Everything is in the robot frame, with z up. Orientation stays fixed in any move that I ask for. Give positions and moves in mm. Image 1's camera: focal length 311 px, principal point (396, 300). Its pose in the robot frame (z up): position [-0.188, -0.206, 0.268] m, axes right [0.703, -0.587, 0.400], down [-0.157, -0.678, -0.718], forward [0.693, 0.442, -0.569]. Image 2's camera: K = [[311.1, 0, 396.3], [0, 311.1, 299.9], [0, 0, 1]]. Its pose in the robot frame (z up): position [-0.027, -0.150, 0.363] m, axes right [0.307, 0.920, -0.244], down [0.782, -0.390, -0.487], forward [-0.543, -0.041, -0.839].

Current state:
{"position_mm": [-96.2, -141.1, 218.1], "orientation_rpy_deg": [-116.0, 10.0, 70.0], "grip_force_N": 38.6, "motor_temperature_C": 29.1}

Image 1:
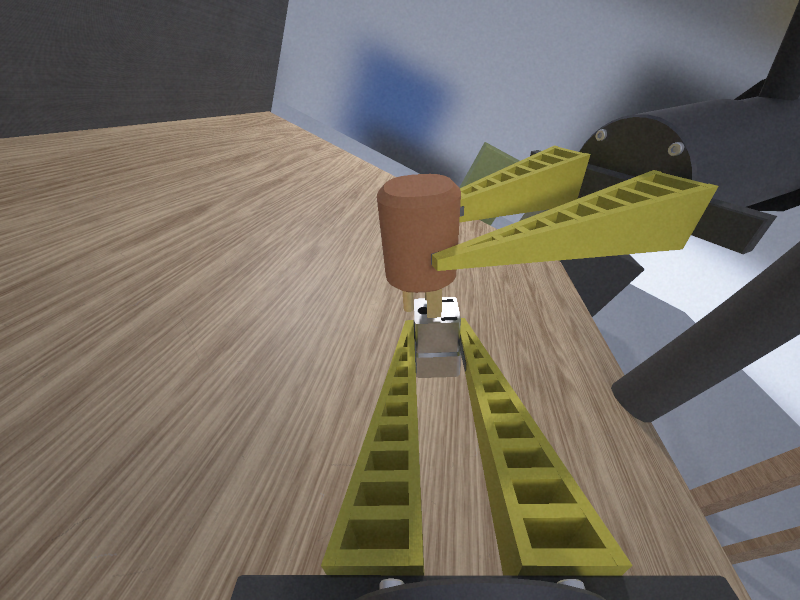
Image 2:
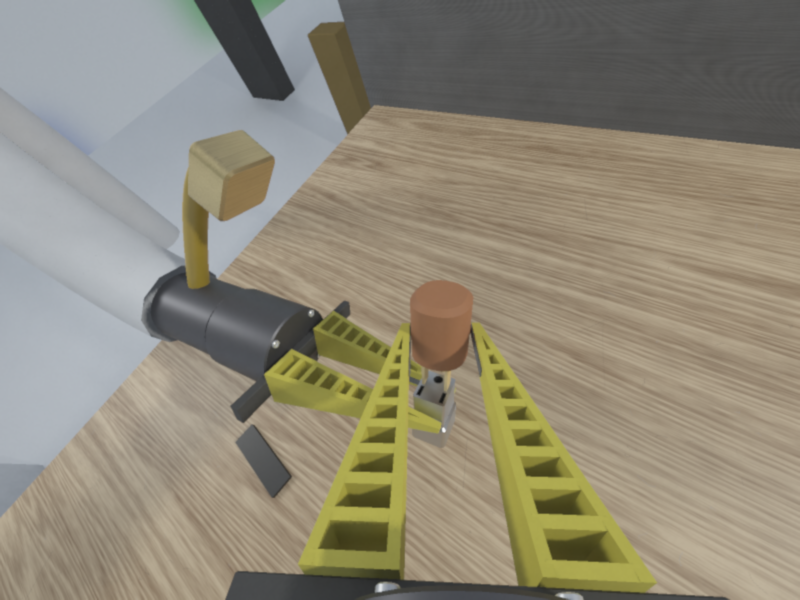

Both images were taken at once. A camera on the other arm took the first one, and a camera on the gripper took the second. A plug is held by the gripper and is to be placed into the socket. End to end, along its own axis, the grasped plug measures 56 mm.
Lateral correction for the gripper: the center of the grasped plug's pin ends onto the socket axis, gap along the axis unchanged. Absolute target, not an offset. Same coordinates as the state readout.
[-91.7, -145.0, 221.2]
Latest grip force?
38.6 N
